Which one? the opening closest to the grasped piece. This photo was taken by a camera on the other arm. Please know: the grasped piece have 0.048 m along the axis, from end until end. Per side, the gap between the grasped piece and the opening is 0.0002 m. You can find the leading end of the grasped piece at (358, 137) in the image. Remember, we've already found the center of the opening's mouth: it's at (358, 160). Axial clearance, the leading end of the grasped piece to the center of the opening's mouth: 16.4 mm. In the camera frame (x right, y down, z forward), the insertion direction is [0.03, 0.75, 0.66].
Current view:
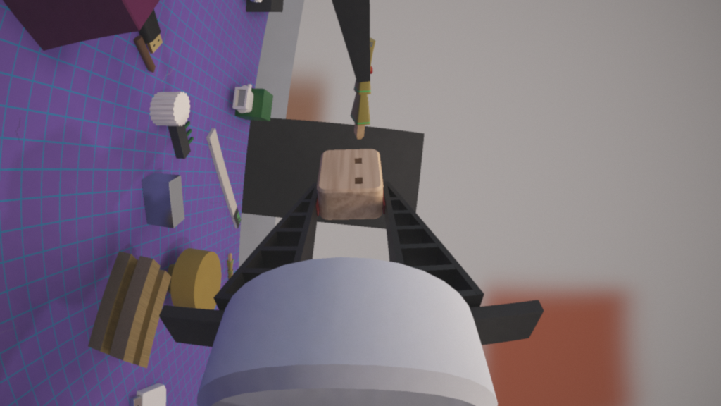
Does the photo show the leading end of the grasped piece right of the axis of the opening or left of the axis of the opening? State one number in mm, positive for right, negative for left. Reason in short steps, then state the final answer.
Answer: Leading end at (358, 137), opening at (358, 160)
Gap along the axis ≈ 16.4 mm
Pushed straight in, it lands at (359, 166)
Its miss has a component of 0.9 px right
Scale that way ≈ 1.96 px/mm
Offset = 0.9 / 1.96 = 0.5 mm
So: 0.5

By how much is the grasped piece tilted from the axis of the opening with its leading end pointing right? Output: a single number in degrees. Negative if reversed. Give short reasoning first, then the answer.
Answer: Leading end at (358, 137)
20 mm back along its center line: (361, 99)
If it were straight, that would be at (357, 99)
The difference has a component of 3.9 px right
At about 2.25 px/mm, that's 3.9 / 2.25 = 1.7 mm
Its rear end leans asin(1.7 / 20) = 5° that way, so its leading end points left
So: -5

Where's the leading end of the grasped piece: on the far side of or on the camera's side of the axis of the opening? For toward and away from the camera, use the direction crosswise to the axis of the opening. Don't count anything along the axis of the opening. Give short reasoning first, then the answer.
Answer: Leading end at (358, 137), opening at (358, 160)
Gap along the axis ≈ 16.4 mm
Pushed straight in, it lands at (359, 166)
Its miss has a component of 5.4 px towards the camera
Scale that way ≈ 1.09 px/mm
Offset = 5.4 / 1.09 = 5.0 mm
So: camera's side
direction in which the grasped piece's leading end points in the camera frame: [-0.06, 0.75, 0.66]
